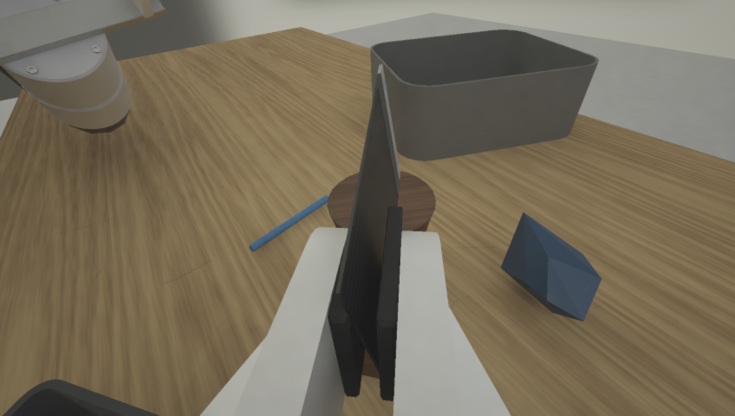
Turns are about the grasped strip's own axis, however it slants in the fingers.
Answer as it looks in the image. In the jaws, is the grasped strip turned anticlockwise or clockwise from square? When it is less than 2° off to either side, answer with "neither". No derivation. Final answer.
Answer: anticlockwise

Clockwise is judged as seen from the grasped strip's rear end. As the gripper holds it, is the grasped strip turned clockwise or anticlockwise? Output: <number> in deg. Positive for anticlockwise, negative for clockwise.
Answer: +8

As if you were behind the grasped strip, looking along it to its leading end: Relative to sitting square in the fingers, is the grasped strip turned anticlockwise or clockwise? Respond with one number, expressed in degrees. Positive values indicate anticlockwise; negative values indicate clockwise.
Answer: +8
